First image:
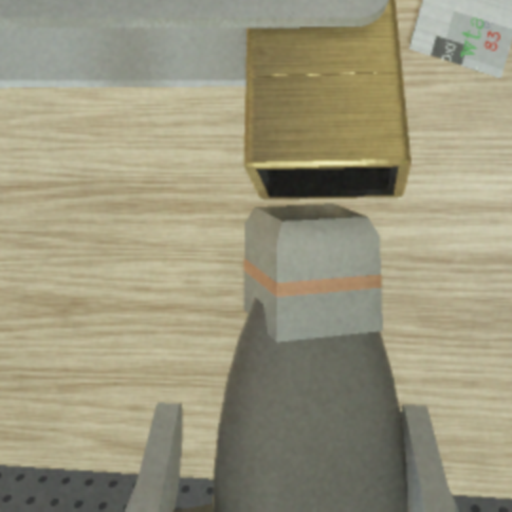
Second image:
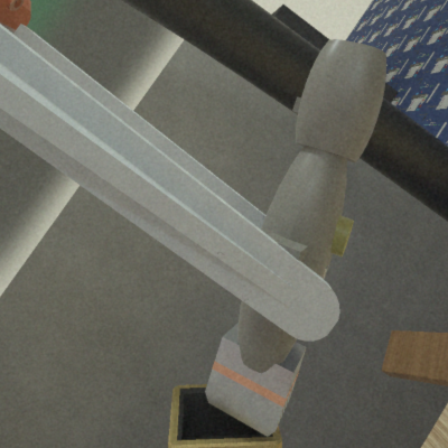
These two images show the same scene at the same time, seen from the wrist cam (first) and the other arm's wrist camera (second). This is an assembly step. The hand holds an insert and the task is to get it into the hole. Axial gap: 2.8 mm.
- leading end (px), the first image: (309, 211)
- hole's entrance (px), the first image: (329, 183)
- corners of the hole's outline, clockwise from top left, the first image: (262, 170), (392, 167), (388, 195), (274, 197)
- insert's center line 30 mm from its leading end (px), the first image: (311, 452)
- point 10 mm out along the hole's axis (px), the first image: (332, 261)
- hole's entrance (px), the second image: (222, 410)
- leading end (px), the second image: (246, 404)
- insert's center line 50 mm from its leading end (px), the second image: (316, 183)
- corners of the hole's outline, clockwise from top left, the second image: (183, 389), (256, 387), (268, 434), (181, 437)
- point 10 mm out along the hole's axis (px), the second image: (221, 364)
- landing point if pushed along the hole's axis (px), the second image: (246, 418)
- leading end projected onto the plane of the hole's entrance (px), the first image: (308, 191)
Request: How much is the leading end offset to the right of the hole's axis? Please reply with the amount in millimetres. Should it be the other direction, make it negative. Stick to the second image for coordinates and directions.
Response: 5
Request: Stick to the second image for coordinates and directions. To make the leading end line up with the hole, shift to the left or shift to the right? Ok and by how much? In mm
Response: left, 5 mm
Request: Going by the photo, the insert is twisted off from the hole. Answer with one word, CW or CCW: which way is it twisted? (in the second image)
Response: CW
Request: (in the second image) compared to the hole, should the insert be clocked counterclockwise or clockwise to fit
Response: counterclockwise
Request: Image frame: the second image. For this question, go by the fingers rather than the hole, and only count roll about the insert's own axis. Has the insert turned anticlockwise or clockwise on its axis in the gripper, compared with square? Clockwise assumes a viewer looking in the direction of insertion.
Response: clockwise
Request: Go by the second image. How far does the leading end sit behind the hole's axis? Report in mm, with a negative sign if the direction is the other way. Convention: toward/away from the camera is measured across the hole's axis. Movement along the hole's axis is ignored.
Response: -3
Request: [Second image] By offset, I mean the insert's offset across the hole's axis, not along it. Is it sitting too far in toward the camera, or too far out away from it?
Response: Too far in toward the camera
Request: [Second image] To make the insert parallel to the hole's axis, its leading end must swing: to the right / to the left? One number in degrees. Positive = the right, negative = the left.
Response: 18.7
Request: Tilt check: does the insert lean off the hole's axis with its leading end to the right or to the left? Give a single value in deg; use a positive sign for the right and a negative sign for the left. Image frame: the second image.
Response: -18.7
